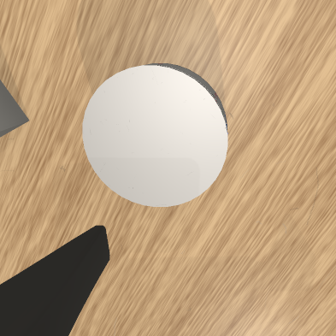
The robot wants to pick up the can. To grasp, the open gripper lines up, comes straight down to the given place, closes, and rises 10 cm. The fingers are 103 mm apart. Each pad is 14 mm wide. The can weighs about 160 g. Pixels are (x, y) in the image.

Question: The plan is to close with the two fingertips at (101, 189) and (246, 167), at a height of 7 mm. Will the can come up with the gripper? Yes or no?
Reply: No
